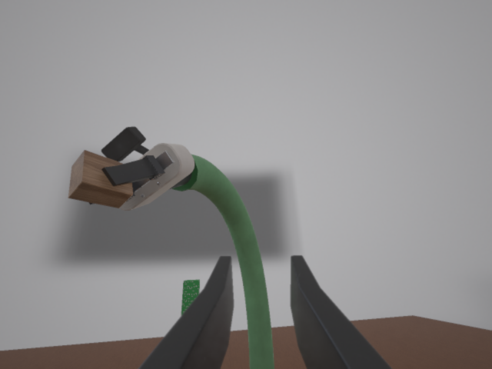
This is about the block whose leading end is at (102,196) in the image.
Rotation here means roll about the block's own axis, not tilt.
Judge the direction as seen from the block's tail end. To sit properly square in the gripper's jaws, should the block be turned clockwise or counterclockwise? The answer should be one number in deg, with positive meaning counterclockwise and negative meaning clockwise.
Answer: +8
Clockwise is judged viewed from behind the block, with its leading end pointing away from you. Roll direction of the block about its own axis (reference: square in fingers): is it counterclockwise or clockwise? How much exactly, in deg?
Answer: 8° clockwise
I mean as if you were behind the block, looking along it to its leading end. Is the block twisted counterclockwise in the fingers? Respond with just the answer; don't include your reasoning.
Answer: No
